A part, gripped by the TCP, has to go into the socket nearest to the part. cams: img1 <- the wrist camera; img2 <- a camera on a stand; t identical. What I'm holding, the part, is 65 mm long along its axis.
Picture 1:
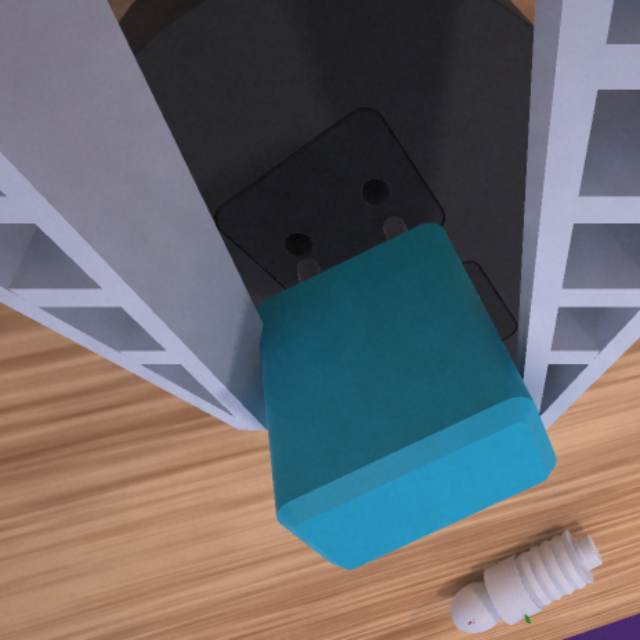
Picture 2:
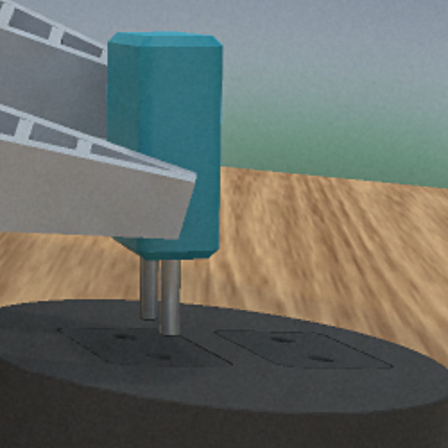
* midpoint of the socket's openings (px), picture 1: [337, 220]
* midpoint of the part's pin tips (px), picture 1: [350, 246]
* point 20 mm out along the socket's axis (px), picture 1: [355, 282]
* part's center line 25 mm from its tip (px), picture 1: [373, 319]
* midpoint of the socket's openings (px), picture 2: [142, 346]
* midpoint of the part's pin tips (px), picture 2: [159, 327]
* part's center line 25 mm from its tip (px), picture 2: [160, 217]
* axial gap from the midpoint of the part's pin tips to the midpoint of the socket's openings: 4.6 mm
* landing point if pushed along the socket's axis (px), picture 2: [156, 347]
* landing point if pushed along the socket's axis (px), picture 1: [346, 233]

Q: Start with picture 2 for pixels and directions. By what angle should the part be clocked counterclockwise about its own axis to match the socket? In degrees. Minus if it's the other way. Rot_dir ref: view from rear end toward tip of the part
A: 9

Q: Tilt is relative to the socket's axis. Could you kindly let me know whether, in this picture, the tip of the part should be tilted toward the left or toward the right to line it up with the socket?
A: The tip should be tilted toward the left.

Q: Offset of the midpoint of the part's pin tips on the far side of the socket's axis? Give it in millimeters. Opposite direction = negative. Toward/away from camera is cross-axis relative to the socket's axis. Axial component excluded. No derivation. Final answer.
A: 1.1

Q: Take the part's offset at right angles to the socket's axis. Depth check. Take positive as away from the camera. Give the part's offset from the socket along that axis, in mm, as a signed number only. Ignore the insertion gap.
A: +1.1

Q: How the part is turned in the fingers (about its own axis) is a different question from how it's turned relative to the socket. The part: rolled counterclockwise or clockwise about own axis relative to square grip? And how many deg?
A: 18° counterclockwise

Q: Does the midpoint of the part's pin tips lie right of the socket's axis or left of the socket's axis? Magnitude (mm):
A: 3.3 mm right

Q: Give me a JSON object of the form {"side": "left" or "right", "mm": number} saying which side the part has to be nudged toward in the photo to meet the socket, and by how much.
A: {"side": "left", "mm": 3.3}

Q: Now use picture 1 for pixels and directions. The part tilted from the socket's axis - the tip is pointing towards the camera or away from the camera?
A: away

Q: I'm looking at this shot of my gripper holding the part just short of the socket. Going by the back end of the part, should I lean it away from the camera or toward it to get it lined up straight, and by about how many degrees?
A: Away from the camera, 5°
